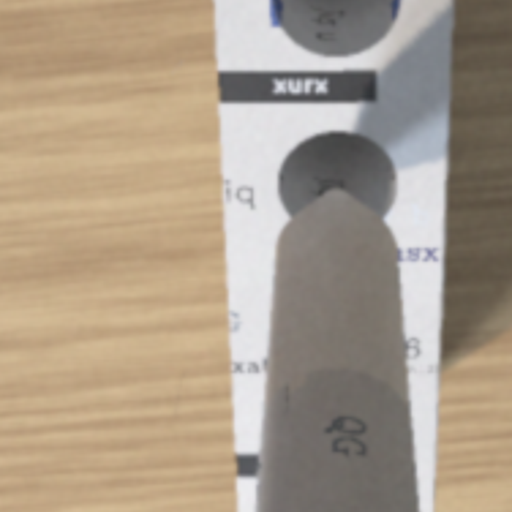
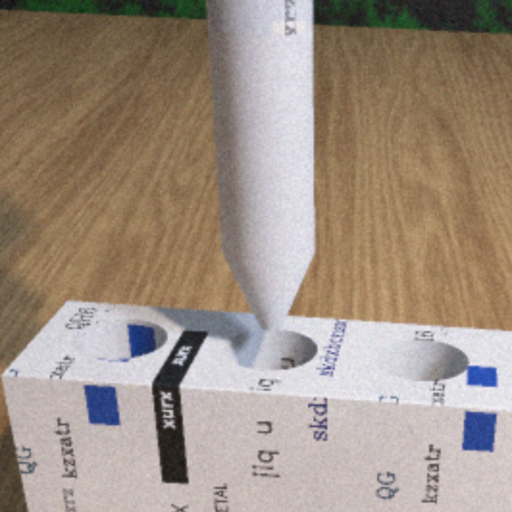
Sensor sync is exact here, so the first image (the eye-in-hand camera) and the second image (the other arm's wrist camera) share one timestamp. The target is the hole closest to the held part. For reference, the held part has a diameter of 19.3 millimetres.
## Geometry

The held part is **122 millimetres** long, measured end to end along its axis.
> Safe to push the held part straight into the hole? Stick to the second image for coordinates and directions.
Yes. It's lined up and straight, so push it straight in.
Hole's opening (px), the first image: (337, 185)
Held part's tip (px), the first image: (336, 202)
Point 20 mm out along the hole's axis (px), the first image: (337, 244)
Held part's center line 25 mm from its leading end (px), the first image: (336, 281)
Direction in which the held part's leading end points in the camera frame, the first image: [0.05, -0.46, 0.89]
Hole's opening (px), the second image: (271, 349)
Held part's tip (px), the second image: (271, 325)
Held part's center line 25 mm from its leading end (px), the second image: (267, 214)
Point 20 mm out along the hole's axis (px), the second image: (268, 263)
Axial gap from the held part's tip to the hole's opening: 5.8 mm
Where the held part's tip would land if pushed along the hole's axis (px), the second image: (271, 349)
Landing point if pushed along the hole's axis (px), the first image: (336, 186)
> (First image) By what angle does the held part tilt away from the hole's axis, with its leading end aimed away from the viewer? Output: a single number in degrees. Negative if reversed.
0
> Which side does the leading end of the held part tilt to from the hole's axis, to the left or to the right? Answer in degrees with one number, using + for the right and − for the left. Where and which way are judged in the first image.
0
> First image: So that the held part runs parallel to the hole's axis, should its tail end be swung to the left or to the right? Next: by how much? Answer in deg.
0 deg
